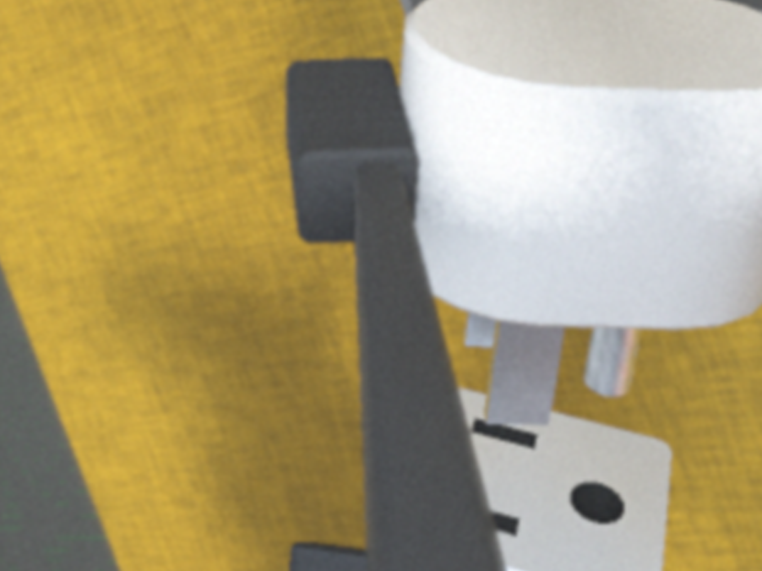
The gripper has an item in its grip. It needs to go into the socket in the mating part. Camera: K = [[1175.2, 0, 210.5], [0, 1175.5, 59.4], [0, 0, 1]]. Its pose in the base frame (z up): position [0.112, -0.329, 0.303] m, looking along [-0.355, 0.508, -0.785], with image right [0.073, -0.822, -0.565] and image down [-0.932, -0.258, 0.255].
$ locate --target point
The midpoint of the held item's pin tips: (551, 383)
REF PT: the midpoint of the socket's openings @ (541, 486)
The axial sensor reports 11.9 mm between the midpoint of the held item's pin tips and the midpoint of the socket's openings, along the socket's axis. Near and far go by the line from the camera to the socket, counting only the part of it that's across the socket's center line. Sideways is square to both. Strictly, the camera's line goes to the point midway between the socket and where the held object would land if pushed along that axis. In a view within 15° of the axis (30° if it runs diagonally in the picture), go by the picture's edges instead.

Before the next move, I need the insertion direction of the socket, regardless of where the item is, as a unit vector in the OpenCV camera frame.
[0.02, 0.88, 0.48]
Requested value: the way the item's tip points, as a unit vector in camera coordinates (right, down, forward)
[-0.01, 0.92, 0.40]
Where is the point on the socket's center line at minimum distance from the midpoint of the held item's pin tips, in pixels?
(554, 407)
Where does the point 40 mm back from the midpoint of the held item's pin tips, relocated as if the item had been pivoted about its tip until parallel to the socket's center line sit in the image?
(603, 55)
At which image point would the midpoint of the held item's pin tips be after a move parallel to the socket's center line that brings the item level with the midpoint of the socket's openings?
(538, 462)
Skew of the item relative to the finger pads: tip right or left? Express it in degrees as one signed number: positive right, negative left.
-3
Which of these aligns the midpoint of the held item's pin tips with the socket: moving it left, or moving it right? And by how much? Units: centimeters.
Right, 0.1 cm
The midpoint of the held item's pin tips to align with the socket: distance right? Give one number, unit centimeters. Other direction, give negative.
0.1
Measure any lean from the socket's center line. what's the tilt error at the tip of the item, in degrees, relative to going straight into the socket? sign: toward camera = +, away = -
+5°
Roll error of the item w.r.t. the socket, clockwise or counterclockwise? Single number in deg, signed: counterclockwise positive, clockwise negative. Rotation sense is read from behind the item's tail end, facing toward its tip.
20
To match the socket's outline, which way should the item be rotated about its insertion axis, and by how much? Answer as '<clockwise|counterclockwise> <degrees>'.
clockwise 20
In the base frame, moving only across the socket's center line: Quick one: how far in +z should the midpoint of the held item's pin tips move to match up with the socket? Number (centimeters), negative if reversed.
0.3
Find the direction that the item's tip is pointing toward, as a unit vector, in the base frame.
[-1.00, -0.02, -0.07]
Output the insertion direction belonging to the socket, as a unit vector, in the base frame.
[-0.99, 0.00, -0.16]
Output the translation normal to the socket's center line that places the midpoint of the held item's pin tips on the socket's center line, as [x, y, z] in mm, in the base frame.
[-0.5, -1.5, 3.1]
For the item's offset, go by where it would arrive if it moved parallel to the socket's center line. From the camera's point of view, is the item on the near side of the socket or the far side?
The far side.
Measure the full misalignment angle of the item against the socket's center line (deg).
5 degrees
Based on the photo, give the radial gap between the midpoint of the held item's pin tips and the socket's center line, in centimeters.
0.3 cm
